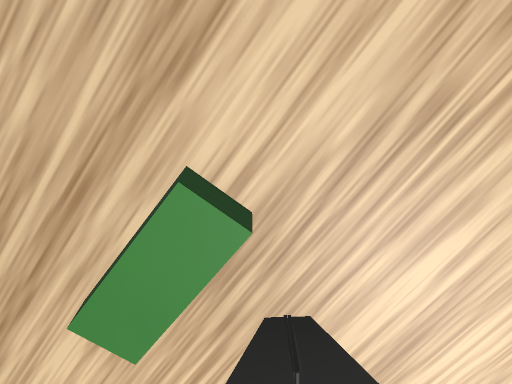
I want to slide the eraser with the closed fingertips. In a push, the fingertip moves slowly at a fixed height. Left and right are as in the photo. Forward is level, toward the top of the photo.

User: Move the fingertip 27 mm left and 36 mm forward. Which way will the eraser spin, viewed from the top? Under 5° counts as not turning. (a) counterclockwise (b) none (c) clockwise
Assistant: a
